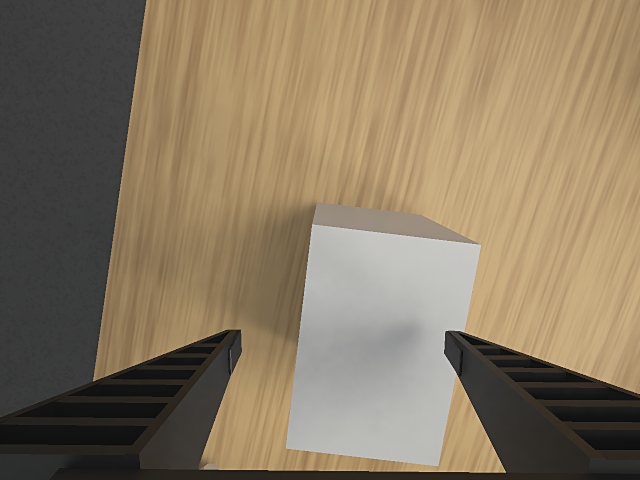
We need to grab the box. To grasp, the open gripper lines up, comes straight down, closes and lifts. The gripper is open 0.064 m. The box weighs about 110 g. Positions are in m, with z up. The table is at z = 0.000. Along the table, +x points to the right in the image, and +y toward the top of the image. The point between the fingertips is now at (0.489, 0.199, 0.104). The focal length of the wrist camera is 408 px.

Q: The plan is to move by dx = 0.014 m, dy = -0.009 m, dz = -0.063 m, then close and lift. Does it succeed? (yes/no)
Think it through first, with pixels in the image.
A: Open fingertips: (297, 302) and (433, 302)
Their height above the table: 0.041 m
Way in: clear.
The fingers overlap it by 0.048 m from their tips.
Width at the pads: 0.058 m
Once gripped, the pads press on it about 5° from head-on.
Weight: about 110 g
Center of mass: (366, 309), 0.002 m horizontally from the middle of where it's gripped
The pads can hold that.
Answer: yes

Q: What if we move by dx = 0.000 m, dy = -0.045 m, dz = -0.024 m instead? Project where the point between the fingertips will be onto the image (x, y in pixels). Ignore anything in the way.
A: (339, 423)
